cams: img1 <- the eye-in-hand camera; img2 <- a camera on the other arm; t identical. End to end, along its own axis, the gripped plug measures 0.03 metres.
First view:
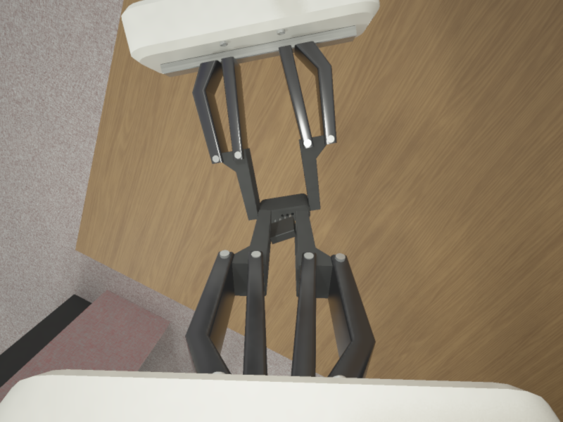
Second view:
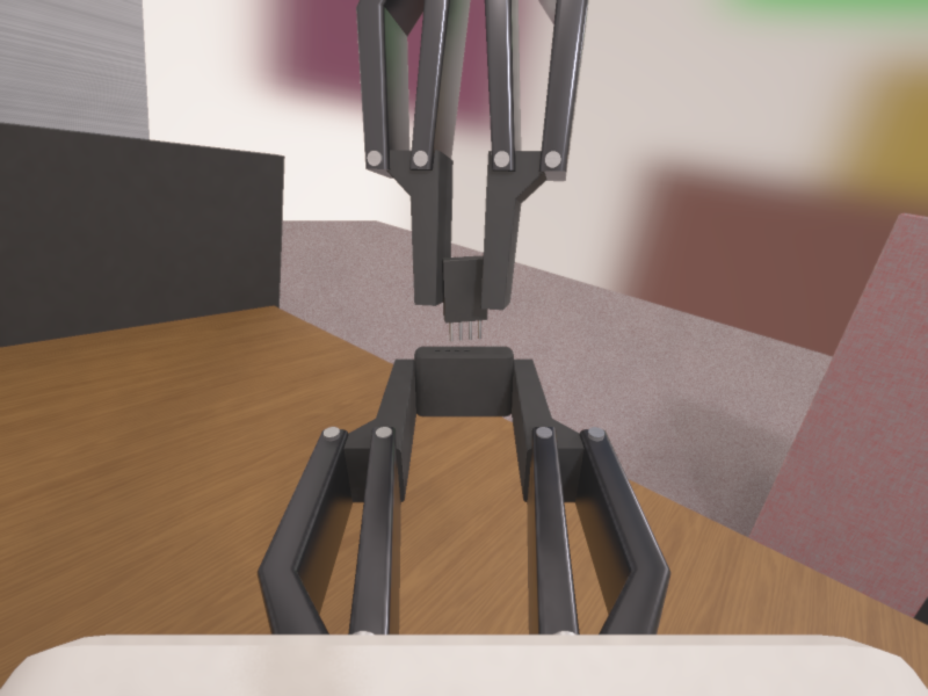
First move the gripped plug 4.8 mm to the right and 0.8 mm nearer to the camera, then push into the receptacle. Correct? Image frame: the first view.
Not yet. Tilt the gripped plug's rear end 2.6° further from the camera, pivoting on its tip. Twist it 10.6° clockwise, as seen from its rear end. Then make that move, and push it straight in.

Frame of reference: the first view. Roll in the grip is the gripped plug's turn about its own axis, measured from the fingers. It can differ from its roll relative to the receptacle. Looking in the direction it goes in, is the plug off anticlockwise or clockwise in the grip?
anticlockwise

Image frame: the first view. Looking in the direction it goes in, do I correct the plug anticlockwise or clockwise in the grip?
clockwise

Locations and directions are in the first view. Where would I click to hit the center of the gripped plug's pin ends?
(282, 218)

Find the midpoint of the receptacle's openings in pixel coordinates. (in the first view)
(290, 214)

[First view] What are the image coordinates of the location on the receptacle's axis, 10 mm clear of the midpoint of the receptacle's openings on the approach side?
(290, 220)

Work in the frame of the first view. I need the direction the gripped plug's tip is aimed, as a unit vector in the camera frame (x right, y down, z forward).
[0.00, -0.35, 0.94]

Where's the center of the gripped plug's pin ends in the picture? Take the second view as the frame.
(465, 339)

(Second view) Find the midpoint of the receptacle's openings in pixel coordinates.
(452, 350)

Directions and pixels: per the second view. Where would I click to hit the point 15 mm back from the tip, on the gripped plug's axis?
(465, 299)

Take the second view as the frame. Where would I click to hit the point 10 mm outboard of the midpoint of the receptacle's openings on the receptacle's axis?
(452, 324)

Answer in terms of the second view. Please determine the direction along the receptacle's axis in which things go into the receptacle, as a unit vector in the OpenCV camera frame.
[0.00, 0.94, 0.35]

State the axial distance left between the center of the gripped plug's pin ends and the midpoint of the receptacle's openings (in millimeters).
4.2

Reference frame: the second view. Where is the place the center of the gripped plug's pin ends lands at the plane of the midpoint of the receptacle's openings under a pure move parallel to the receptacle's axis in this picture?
(465, 350)

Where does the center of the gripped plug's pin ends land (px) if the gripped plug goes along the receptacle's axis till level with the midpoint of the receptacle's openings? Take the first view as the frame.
(283, 215)
